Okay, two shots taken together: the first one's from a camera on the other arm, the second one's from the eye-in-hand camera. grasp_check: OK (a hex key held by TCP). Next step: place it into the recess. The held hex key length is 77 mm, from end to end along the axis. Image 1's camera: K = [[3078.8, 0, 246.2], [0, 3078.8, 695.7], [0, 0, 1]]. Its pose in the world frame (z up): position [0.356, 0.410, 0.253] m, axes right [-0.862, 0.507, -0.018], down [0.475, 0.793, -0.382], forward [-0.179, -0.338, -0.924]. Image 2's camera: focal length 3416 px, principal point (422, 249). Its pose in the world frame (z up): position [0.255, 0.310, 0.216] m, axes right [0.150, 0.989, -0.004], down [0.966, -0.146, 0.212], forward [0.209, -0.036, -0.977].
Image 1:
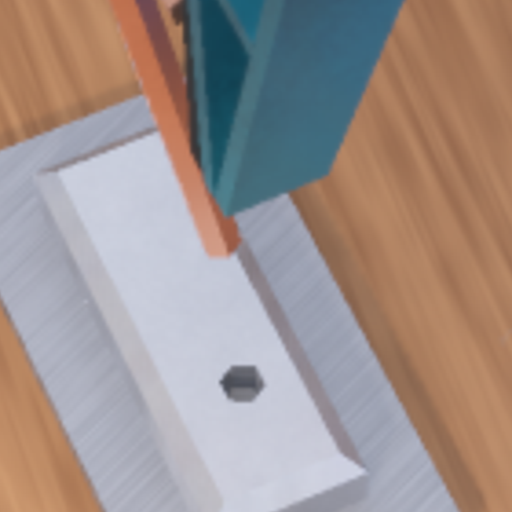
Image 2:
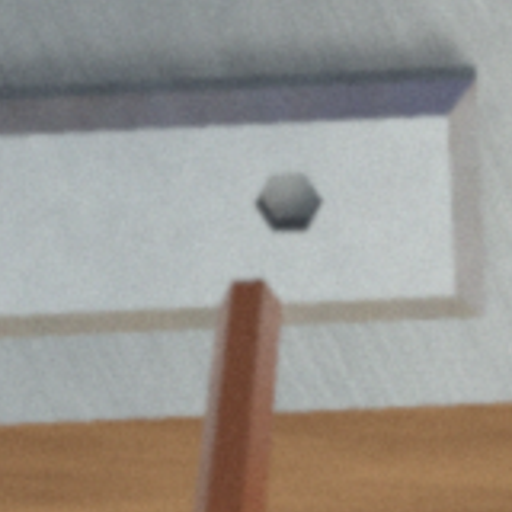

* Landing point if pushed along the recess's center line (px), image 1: (227, 377)
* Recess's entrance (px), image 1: (242, 383)
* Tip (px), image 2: (250, 303)
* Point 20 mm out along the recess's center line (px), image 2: (273, 274)
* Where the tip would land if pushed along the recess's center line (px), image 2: (270, 217)
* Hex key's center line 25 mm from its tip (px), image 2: (230, 500)
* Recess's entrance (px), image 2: (288, 202)
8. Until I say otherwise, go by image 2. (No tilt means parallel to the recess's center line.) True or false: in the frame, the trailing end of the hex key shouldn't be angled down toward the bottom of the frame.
True
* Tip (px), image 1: (221, 242)
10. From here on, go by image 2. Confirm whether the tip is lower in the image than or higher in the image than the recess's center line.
Lower
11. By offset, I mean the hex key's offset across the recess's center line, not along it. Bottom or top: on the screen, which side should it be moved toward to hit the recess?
top
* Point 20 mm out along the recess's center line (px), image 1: (237, 269)
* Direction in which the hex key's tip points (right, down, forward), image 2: [-0.01, -0.36, 0.93]
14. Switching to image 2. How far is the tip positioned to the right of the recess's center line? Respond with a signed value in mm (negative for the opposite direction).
-1.1
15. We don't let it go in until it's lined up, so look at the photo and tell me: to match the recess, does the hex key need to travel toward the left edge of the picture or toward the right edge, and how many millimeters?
Toward the right edge, 1.1 mm
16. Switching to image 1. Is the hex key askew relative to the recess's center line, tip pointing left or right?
Right
